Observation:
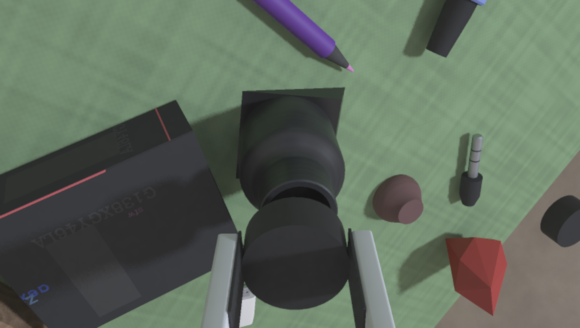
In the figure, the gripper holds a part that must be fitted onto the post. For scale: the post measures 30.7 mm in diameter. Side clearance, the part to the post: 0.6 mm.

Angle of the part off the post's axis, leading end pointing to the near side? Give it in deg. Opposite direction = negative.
0
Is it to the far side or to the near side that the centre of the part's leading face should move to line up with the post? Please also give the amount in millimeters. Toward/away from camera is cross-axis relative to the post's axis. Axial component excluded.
1.8 mm to the near side
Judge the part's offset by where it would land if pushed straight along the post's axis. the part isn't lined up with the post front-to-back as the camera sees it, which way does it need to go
forward, toward the camera
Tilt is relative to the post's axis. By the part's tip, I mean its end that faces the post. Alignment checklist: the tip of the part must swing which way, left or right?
left
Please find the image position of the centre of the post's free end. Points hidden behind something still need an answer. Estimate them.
[298, 214]
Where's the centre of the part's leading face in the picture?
[294, 239]
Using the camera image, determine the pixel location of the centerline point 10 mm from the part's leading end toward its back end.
[295, 256]
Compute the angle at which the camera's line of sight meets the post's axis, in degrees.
35
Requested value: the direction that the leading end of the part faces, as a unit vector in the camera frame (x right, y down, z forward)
[-0.01, -0.48, 0.88]
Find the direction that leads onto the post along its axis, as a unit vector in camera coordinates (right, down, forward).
[-0.07, -0.48, 0.87]
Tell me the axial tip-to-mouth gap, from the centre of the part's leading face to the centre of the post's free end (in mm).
12.6
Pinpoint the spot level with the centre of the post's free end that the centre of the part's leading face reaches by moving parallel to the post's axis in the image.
[292, 219]
